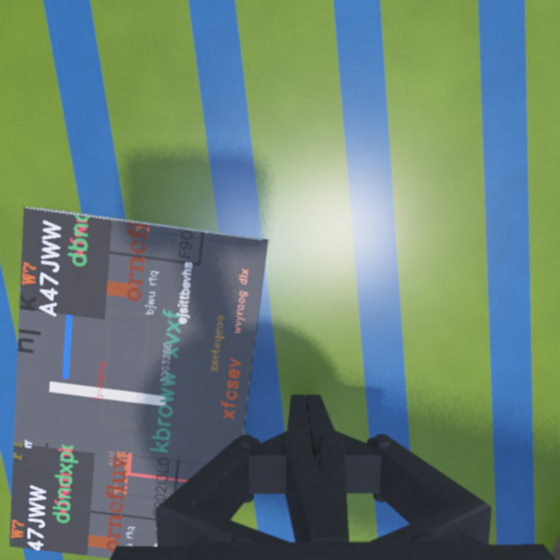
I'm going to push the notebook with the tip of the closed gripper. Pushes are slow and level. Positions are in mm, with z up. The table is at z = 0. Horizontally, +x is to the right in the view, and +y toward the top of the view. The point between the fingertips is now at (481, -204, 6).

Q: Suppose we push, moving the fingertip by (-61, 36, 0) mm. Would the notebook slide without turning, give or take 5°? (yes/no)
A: no

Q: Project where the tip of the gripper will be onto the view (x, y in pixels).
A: (143, 319)

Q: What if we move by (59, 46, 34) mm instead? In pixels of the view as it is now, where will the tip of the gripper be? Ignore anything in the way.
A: (520, 315)
